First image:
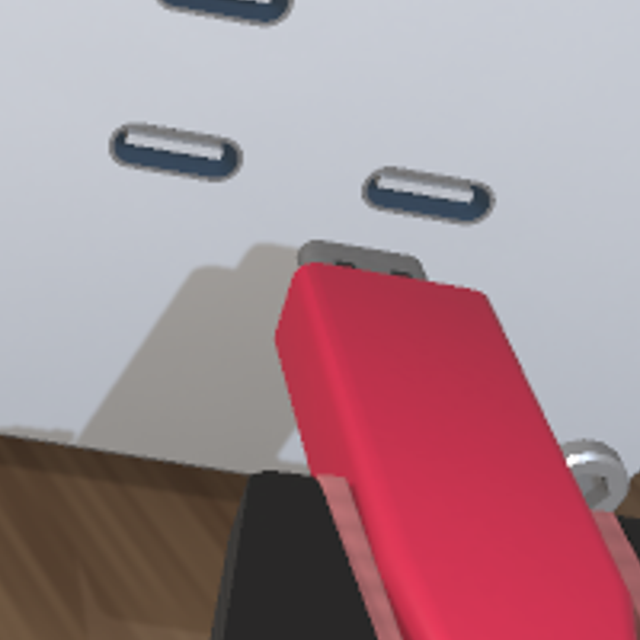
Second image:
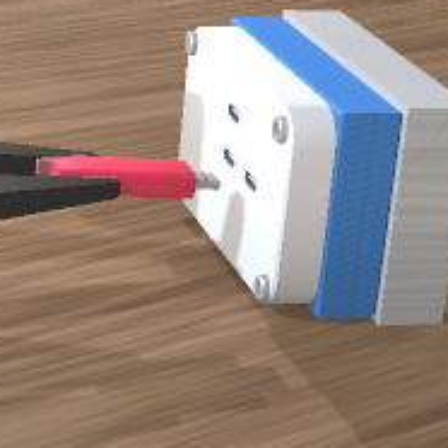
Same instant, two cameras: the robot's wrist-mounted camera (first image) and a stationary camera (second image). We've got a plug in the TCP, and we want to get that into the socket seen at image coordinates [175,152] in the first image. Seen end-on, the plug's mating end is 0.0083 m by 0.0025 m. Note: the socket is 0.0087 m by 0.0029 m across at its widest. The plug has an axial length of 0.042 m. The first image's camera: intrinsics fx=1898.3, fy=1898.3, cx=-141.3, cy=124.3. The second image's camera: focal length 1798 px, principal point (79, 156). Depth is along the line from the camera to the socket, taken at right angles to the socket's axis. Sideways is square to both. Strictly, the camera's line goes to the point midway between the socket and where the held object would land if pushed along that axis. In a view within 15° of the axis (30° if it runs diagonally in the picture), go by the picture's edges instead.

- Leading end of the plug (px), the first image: (358, 262)
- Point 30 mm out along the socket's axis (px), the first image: (243, 423)
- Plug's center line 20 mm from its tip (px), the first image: (424, 438)
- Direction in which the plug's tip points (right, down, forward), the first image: [0.05, -0.43, 0.90]
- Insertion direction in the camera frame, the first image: [0.02, -0.47, 0.88]
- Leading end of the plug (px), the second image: (216, 181)
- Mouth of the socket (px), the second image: (229, 157)
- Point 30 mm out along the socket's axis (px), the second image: (117, 158)
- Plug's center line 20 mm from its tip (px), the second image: (139, 177)
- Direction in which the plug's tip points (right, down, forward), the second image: [0.98, 0.05, 0.21]
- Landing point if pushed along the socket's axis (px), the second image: (242, 180)
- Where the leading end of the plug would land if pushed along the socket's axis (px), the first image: (337, 206)
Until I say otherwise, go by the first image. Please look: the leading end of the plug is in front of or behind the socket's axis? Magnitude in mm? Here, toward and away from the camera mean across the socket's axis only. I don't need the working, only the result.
Behind, 7.9 mm
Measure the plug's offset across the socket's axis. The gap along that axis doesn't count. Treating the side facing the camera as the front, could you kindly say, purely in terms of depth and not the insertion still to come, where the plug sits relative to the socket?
Behind it
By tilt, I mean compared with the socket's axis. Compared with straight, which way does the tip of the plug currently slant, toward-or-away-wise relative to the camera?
Away from the camera
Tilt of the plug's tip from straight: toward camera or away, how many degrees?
Away, 3°
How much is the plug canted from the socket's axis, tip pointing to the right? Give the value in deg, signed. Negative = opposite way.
1
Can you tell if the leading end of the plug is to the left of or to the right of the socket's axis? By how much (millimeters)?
Right, 9.2 mm
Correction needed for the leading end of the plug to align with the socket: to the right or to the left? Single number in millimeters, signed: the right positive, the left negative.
-9.2
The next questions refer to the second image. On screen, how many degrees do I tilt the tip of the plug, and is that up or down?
3°, up
